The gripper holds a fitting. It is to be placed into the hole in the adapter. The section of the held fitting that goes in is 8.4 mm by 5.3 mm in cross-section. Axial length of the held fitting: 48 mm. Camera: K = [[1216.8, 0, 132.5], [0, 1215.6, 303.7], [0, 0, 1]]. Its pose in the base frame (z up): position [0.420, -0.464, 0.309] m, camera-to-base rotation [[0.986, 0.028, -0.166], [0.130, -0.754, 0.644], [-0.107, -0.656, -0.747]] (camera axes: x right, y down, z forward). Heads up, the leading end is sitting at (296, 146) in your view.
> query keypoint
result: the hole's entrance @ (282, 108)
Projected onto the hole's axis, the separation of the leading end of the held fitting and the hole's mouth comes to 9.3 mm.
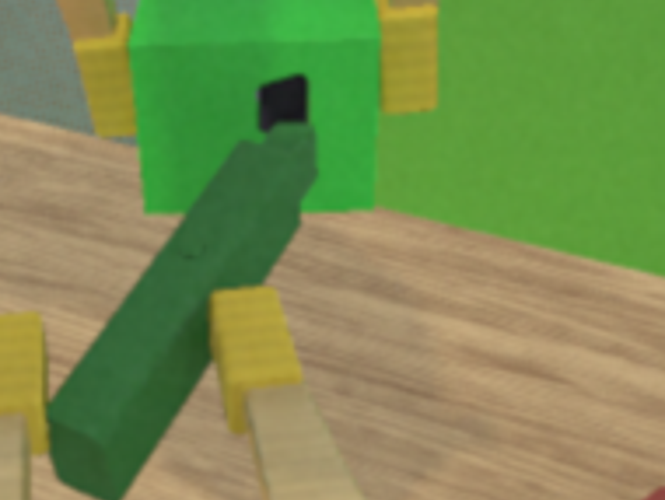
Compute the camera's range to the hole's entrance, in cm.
15.1 cm

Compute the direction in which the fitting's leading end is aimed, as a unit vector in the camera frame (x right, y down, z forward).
[0.50, -0.69, 0.52]

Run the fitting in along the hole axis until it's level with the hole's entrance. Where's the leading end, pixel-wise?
(296, 107)

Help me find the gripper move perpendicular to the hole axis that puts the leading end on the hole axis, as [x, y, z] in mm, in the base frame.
[-1.7, -0.1, -0.1]

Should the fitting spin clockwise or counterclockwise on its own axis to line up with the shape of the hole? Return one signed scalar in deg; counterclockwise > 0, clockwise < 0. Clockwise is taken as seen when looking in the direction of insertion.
0

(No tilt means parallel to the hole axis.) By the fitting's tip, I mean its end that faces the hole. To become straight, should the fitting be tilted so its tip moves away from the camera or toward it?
It should be tilted so its tip moves away from the camera.

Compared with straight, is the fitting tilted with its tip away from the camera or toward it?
It's tilted with its tip toward the camera.

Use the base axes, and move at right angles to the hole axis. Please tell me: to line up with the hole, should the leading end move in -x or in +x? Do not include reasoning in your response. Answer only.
-x

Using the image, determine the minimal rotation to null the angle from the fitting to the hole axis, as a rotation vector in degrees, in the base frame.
[-12, 5, 25]

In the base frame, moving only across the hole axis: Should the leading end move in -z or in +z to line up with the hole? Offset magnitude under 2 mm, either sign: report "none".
none

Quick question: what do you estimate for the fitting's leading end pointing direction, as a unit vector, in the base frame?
[0.39, 0.92, 0.02]

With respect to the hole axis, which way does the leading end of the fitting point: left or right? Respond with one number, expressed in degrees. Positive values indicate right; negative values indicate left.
25

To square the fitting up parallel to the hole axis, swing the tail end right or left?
Right

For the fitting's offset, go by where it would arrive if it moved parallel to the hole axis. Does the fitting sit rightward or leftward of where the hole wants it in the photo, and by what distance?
Rightward, 2 mm

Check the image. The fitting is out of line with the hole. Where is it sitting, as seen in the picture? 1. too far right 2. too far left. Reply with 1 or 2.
1
